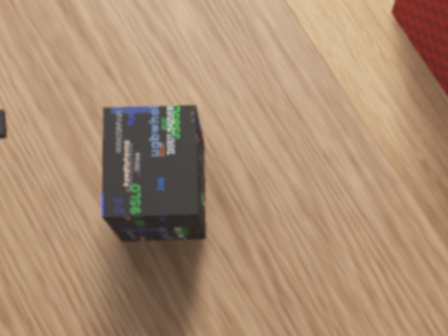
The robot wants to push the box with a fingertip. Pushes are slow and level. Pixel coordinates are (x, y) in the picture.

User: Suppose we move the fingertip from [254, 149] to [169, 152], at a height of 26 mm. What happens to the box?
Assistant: It slides, and turns counterclockwise by about 30° (seen from above).
